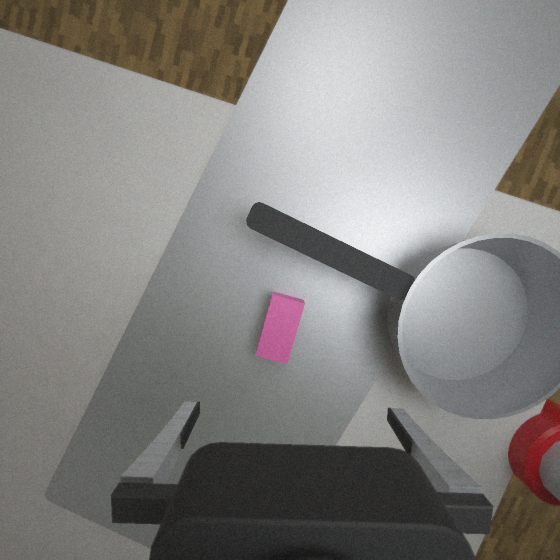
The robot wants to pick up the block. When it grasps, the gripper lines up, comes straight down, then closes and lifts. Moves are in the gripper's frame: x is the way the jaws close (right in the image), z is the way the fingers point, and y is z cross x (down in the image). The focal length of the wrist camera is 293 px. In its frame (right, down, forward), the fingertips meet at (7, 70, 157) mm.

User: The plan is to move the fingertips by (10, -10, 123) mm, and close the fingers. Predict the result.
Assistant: It's held firmly, and lifts cleanly.

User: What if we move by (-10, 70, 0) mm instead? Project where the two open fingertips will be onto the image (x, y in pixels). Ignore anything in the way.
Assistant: (182, 522) and (359, 528)

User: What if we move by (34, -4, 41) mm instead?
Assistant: (267, 369) and (416, 374)
